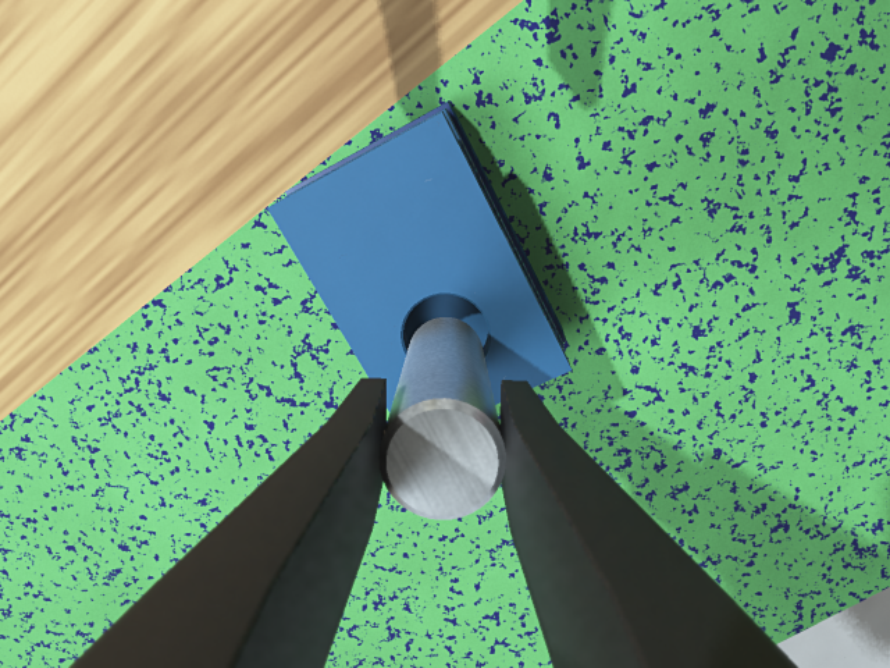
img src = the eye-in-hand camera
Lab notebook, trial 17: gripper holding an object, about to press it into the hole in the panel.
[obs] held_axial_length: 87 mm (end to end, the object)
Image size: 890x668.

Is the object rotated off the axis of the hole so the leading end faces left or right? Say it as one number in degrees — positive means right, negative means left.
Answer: -1

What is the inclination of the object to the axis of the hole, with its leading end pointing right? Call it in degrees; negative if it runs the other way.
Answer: -1

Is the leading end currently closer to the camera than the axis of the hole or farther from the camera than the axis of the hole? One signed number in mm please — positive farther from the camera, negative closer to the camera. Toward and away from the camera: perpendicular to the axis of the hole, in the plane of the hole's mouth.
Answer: 1.6

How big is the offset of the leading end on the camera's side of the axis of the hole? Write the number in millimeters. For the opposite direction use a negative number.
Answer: -1.6

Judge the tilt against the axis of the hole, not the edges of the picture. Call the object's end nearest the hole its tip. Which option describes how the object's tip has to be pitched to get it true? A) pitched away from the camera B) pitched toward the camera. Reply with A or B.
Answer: B

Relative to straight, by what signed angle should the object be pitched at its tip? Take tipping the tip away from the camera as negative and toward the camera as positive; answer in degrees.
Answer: +10°

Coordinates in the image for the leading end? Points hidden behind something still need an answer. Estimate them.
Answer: [445, 353]

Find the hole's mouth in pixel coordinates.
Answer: [445, 336]

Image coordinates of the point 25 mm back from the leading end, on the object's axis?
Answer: [445, 373]

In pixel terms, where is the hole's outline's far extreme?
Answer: [441, 375]

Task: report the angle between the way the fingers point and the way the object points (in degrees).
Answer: 1

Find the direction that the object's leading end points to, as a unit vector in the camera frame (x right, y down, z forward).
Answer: [0.01, -0.18, 0.98]

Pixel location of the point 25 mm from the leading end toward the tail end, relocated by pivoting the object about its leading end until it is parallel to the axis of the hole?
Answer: [441, 389]

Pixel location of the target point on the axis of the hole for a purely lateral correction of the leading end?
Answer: [444, 347]

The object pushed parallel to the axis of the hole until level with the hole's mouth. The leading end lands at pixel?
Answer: [446, 341]

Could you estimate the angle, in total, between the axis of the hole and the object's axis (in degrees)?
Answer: 10
